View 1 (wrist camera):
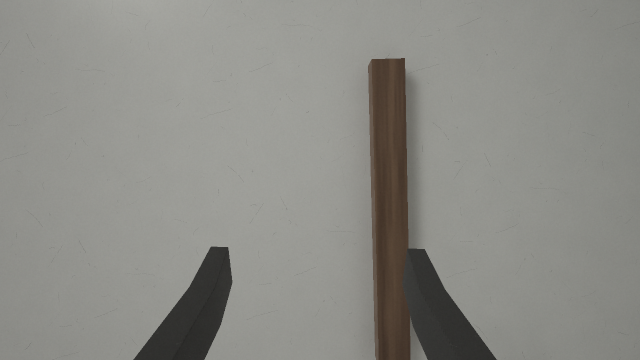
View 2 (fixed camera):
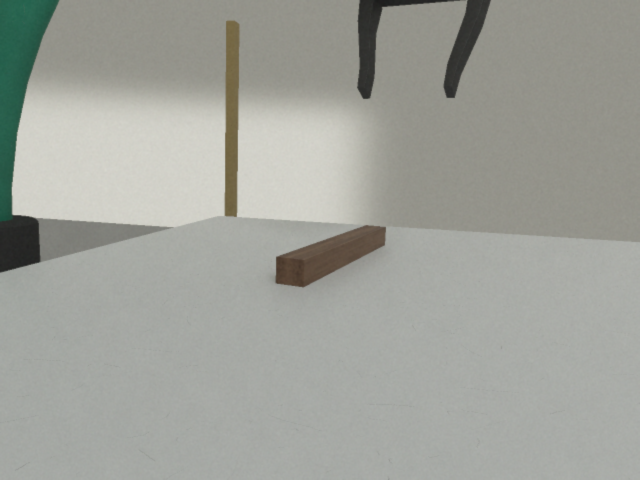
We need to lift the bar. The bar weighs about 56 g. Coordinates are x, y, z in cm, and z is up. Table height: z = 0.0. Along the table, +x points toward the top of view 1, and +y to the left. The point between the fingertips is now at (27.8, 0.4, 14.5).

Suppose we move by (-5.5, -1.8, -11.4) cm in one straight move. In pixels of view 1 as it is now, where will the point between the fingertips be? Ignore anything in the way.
(345, 301)

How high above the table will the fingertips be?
3.1 cm

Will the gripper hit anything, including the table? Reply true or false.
false

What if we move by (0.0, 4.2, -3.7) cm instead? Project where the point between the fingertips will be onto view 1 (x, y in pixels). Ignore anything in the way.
(227, 244)

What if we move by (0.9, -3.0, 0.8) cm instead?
(401, 246)

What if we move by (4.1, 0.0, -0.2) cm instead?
(317, 155)

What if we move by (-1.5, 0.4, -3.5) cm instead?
(308, 277)

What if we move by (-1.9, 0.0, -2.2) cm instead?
(317, 296)

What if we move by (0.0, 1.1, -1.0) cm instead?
(289, 259)

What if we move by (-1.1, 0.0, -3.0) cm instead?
(317, 271)

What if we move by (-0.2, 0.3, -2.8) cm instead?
(311, 253)
